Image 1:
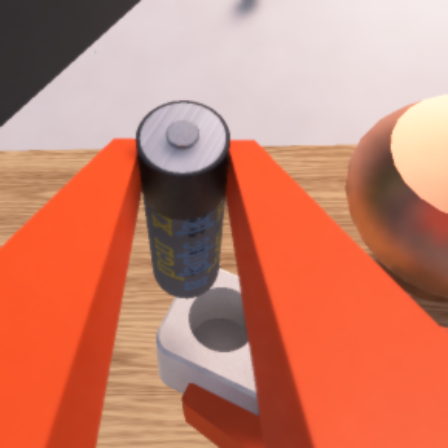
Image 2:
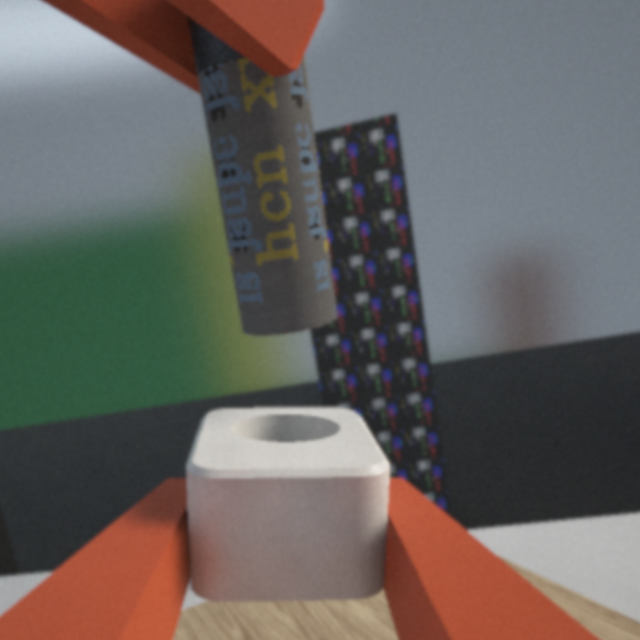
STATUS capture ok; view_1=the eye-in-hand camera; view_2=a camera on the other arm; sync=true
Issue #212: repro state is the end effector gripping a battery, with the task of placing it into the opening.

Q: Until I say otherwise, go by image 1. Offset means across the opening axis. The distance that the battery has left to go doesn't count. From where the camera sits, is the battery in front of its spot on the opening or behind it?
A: behind

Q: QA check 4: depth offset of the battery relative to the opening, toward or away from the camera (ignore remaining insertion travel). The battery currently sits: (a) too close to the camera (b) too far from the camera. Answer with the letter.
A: b

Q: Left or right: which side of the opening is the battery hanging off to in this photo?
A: left

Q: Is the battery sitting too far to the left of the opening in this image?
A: Yes

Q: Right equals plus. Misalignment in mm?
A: -12.3 mm

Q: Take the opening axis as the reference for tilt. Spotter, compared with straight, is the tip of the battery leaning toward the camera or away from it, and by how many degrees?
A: Away from the camera, 10°
